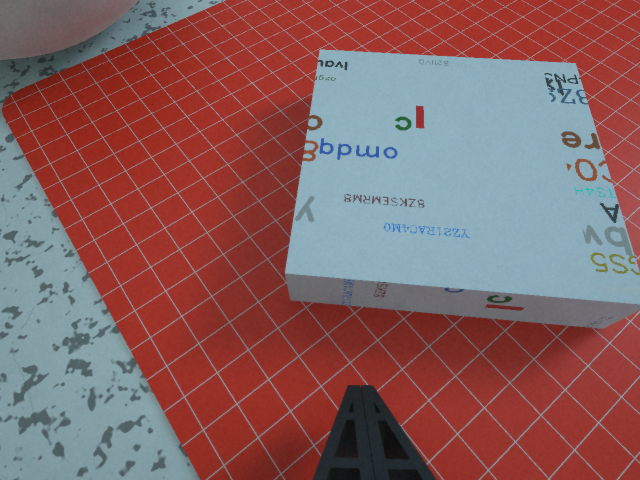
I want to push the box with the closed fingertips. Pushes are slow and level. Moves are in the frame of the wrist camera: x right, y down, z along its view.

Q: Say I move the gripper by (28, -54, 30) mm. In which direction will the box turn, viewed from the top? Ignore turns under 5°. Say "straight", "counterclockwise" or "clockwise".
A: straight

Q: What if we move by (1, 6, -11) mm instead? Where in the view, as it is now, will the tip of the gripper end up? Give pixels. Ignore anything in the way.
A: (369, 432)
